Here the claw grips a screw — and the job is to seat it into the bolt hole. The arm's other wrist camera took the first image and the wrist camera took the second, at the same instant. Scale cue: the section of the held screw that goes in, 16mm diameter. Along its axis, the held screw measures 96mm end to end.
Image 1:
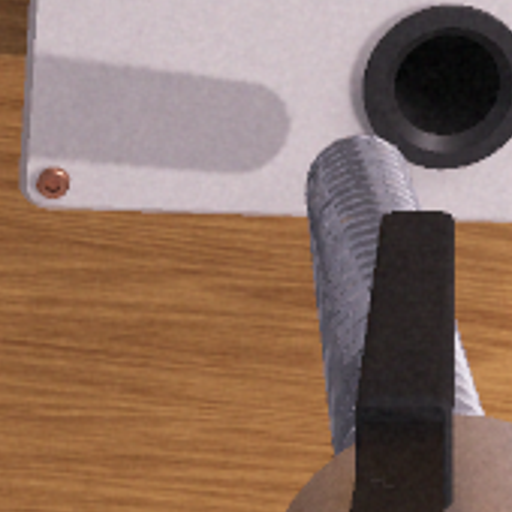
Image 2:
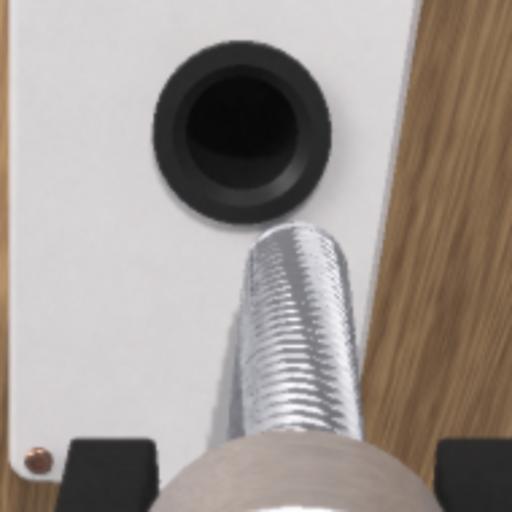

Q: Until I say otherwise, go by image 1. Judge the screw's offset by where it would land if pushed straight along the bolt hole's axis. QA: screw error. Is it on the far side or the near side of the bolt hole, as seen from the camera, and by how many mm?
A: Far side, 3.2 mm
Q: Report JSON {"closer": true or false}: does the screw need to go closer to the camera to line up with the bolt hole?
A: {"closer": true}
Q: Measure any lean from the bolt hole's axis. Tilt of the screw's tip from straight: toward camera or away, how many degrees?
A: Away, 3°
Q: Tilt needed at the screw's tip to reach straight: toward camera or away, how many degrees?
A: Toward, 3°
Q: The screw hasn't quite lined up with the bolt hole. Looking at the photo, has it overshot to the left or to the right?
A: It has overshot to the left.
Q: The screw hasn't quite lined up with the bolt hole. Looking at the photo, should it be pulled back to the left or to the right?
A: It should be pulled back to the right.
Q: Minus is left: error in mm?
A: -17.7 mm
